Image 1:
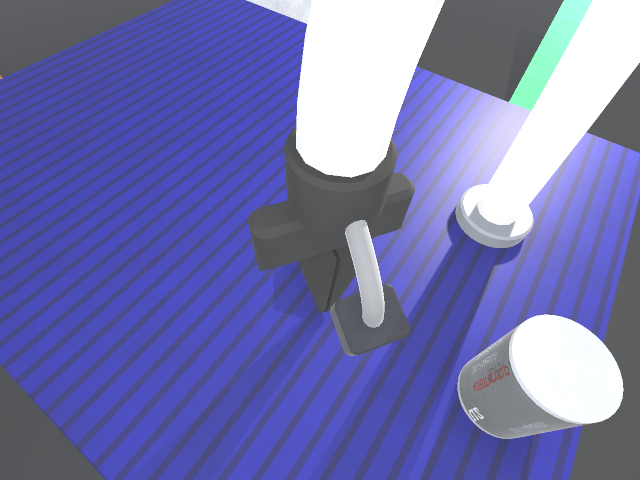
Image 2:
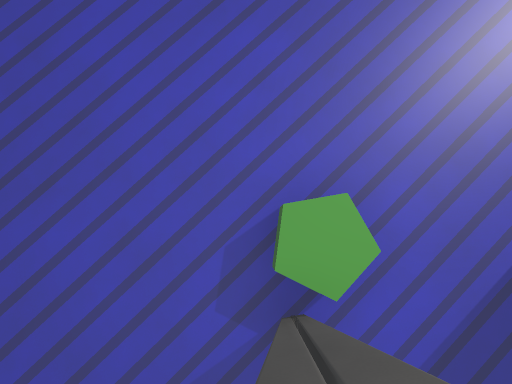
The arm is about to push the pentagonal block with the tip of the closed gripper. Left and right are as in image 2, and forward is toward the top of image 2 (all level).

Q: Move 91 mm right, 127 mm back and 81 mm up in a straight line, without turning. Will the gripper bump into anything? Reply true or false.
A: false
